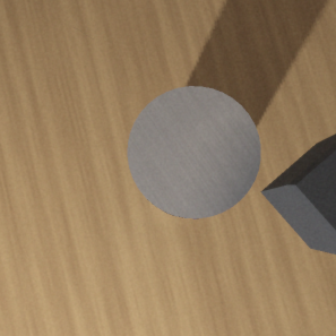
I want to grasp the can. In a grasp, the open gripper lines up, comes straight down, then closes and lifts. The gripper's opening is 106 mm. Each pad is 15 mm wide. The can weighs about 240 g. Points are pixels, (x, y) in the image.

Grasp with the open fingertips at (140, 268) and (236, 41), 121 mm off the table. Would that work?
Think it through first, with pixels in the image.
Way in: clear.
The fingers overlap it by 13 mm from their tips.
Width at the pads: 52 mm
Once gripped, the pads press on it head-on.
Weight: about 240 g
Center of mass: (187, 169), 2 mm horizontally from the middle of where it's gripped
The pads can hold that.
Answer: Yes
